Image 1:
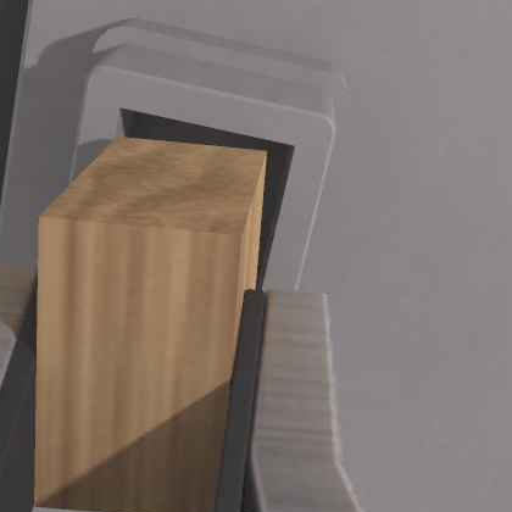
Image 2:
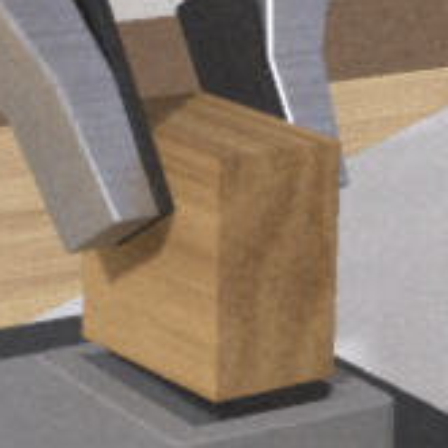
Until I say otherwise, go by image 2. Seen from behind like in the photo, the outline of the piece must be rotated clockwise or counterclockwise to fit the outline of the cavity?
clockwise
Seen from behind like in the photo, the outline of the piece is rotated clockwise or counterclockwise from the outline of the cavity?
counterclockwise
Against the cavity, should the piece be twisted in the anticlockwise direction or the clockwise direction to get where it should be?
clockwise
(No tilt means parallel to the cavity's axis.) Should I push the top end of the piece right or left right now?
Left
